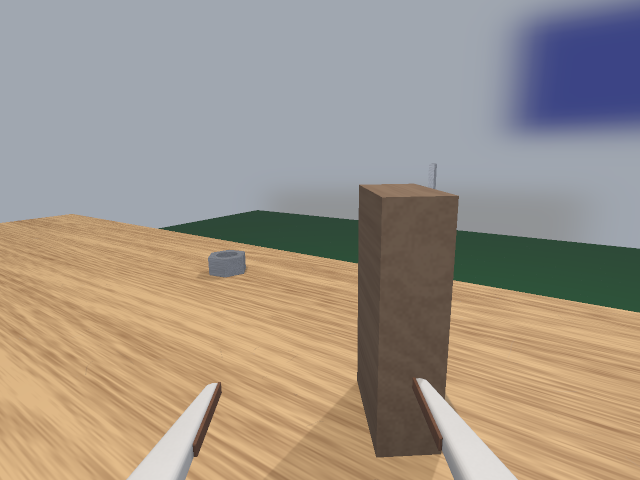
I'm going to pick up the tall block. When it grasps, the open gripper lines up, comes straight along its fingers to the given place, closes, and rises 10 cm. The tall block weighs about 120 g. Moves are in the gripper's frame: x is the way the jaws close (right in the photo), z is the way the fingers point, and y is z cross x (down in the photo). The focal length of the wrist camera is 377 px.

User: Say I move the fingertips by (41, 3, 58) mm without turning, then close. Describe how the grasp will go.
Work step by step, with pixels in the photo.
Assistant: Open fingertips: (335, 316) and (465, 314)
Their height above the table: 56 mm
Way in: clear.
The fingers overlap it by 27 mm from their tips.
Width at the pads: 29 mm
Once gripped, the pads press on it head-on.
Weight: about 120 g
Center of mass: (396, 309)
The pads can hold that.
Answer: It's held firmly, and lifts cleanly.
